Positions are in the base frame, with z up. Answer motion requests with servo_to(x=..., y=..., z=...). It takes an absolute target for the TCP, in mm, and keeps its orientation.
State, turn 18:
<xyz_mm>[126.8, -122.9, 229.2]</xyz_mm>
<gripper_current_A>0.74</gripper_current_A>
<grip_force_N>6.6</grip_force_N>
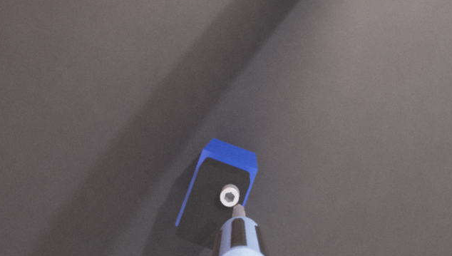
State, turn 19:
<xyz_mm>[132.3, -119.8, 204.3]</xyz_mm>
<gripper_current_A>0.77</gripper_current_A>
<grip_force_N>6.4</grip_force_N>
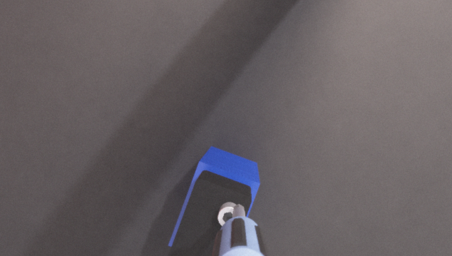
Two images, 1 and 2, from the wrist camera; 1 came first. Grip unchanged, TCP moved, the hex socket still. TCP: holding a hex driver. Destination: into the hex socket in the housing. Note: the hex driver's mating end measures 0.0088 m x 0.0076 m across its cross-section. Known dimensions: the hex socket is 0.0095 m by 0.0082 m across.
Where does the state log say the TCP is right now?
[132.3, -119.8, 204.3]
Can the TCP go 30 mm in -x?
servo_to(x=102.3, y=-119.8, z=204.3)
